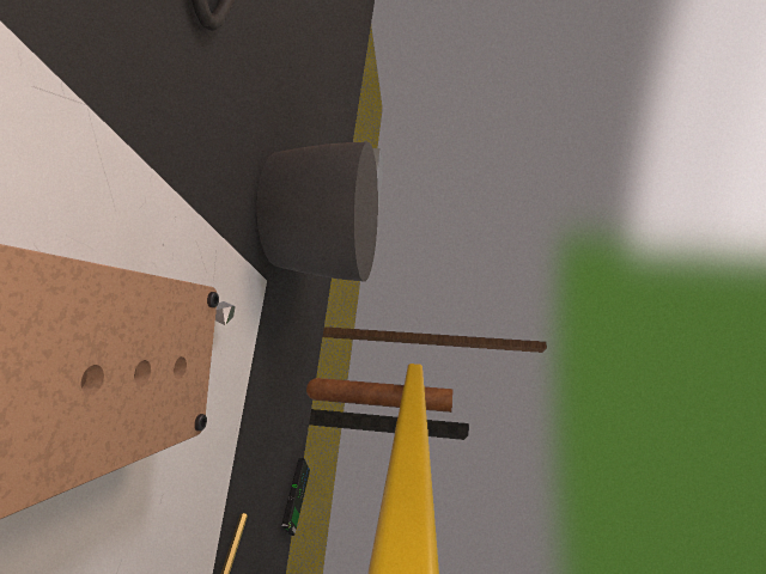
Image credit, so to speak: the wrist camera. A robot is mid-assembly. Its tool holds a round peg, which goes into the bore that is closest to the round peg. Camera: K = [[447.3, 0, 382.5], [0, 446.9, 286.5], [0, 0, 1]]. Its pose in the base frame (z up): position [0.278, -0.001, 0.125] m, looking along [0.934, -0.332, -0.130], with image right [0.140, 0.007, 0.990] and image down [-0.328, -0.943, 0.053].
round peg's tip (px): (307, 388)
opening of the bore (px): (180, 367)
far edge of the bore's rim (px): (186, 368)
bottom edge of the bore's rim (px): (178, 379)
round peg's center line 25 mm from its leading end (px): (374, 394)
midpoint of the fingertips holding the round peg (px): (414, 386)
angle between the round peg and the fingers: 87°
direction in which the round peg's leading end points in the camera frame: [-0.99, -0.05, 0.13]
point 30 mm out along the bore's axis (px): (256, 374)
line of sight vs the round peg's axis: 74°
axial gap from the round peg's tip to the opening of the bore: 49 mm
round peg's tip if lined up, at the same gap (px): (306, 378)
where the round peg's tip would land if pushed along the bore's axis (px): (181, 377)
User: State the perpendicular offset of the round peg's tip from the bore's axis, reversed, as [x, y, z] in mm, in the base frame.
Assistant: [0.3, 4.0, 0.0]
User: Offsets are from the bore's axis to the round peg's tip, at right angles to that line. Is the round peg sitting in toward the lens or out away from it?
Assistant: out
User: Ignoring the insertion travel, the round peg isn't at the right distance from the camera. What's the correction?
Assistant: Bring it closer to the camera.
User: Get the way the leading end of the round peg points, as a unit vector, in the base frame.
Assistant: [0.00, 0.00, -1.00]
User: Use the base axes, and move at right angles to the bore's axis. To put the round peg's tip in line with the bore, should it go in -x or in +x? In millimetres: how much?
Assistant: 0 mm
